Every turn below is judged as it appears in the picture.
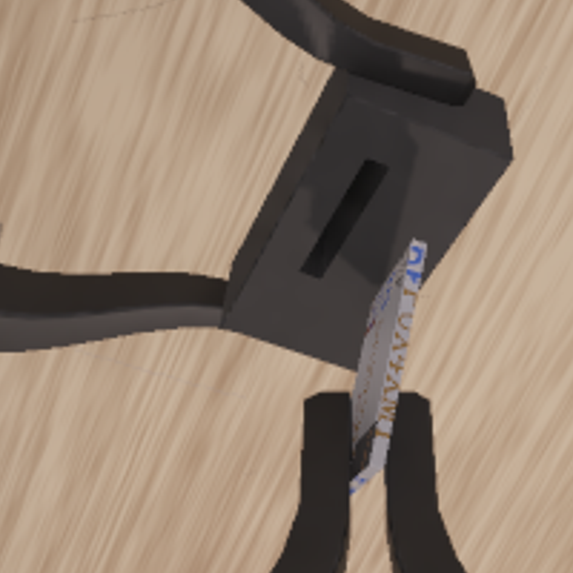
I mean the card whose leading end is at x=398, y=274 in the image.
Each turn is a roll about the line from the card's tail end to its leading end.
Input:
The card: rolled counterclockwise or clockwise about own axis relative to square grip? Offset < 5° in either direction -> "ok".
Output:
clockwise
